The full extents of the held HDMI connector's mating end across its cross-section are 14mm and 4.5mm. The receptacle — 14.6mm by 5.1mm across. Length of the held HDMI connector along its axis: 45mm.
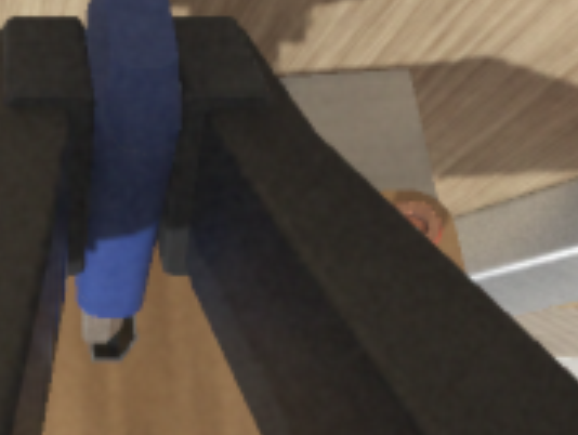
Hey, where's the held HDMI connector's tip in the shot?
(99, 291)
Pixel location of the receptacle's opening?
(111, 300)
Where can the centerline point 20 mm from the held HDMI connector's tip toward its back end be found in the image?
(113, 189)
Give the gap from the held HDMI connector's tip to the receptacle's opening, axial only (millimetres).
5.0
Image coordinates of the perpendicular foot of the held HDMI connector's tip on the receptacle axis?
(110, 288)
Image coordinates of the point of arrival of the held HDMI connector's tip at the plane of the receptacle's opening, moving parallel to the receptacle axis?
(100, 303)
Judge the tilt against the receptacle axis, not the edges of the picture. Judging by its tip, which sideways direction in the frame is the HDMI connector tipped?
Left
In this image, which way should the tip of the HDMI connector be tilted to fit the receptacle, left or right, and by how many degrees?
Right, 6 degrees
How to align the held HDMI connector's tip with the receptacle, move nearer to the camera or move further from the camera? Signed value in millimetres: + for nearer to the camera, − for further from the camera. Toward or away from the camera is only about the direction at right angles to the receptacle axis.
-0.4
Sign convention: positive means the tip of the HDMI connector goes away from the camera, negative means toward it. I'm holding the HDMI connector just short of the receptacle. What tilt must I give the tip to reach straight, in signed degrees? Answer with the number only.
15
